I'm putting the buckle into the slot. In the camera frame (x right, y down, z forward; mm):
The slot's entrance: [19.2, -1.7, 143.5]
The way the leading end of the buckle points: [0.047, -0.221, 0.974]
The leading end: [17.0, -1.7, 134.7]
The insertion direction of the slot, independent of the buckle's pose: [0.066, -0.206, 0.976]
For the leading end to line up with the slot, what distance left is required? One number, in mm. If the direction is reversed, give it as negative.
-1.5

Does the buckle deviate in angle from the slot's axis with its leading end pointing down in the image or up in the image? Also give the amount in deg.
Up, 1 degree

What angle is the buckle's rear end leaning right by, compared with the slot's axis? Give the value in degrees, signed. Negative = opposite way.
1

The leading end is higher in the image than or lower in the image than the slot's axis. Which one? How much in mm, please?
Higher, 1.9 mm
